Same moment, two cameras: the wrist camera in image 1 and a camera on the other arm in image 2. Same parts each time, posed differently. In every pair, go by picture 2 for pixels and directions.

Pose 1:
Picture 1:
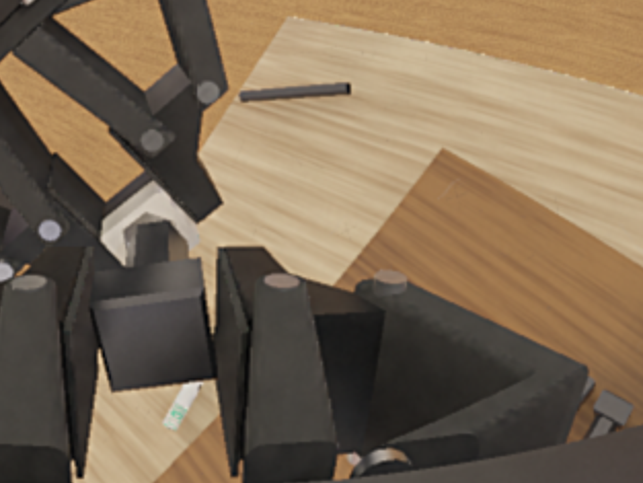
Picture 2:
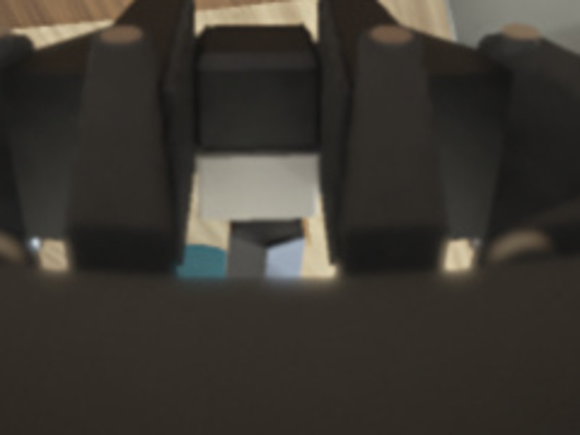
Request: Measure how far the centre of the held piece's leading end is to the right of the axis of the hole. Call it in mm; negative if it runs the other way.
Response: 1.5

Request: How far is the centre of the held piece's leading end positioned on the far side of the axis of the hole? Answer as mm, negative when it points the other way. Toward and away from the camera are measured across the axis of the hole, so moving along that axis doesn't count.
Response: 0.0

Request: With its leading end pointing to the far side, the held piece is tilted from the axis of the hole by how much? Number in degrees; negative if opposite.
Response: 0
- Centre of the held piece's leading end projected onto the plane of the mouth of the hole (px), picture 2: (267,191)

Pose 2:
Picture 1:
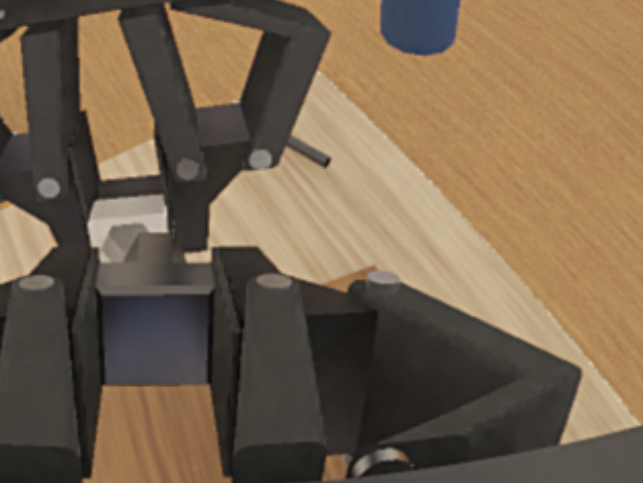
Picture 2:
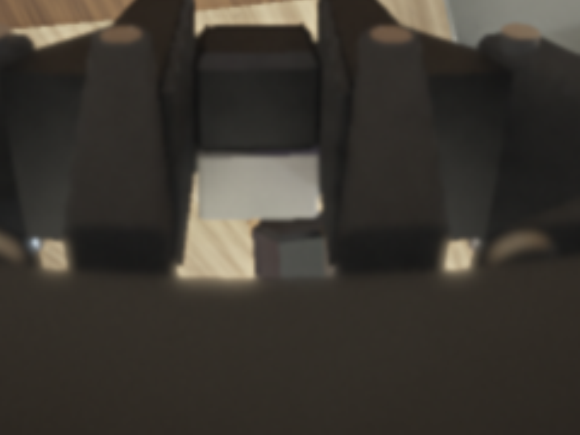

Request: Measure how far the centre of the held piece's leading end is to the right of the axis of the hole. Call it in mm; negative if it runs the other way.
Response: 5.5

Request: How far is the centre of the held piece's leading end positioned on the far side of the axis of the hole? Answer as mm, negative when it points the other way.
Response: 0.3

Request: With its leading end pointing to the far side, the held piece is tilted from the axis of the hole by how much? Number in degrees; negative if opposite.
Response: 8
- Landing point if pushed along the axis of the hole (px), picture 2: (294,190)

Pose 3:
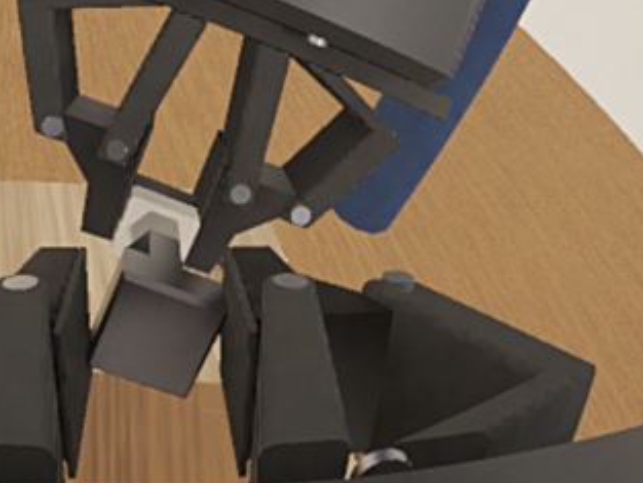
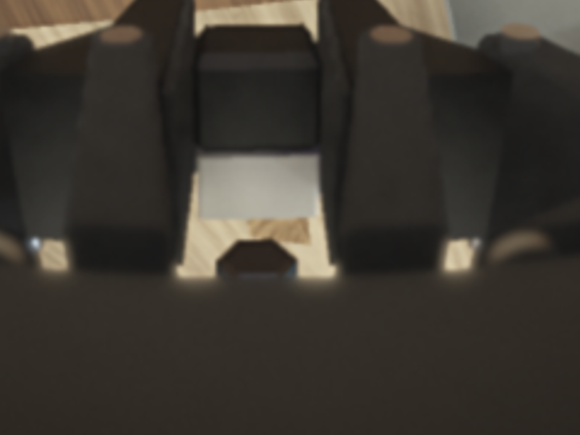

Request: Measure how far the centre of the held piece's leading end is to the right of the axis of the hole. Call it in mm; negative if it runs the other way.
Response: 0.0

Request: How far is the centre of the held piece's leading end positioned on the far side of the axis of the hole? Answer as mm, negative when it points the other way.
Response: 0.0

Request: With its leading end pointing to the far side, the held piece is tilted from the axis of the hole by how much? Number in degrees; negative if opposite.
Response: 0
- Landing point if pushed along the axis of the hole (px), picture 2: (256,191)

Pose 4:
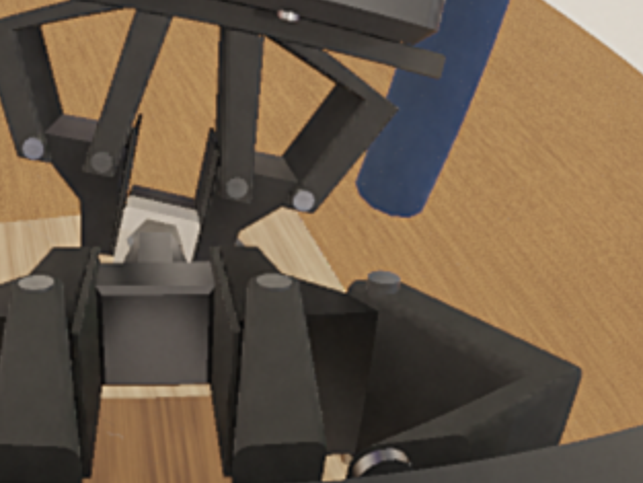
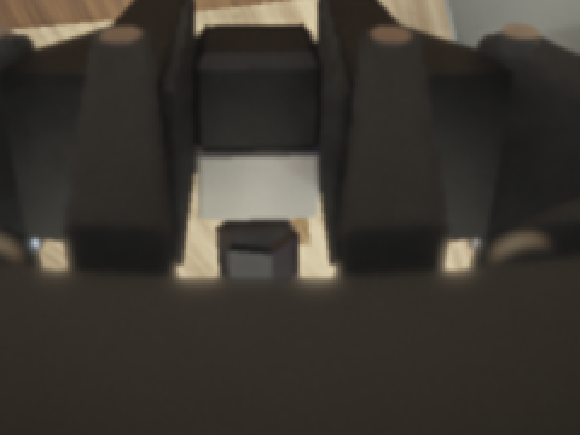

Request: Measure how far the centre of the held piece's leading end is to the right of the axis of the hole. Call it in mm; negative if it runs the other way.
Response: 0.0

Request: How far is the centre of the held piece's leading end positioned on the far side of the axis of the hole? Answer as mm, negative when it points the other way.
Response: 0.1

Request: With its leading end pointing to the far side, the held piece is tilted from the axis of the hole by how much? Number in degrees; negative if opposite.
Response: -2
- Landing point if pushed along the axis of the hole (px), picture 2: (256,191)

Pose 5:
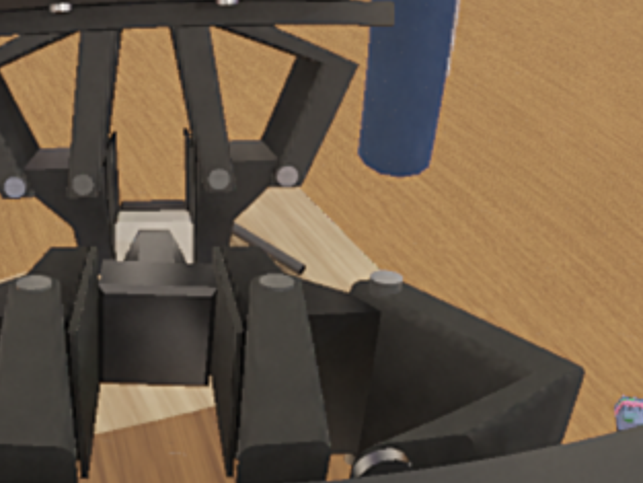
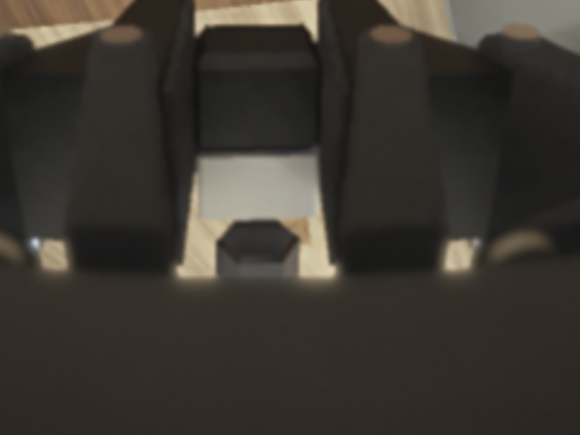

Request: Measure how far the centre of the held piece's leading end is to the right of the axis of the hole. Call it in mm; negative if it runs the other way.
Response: 0.2

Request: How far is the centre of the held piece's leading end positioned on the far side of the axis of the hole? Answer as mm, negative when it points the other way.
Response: -1.6

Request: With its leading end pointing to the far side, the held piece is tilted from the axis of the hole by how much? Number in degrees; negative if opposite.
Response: -4
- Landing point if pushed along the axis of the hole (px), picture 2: (257,197)
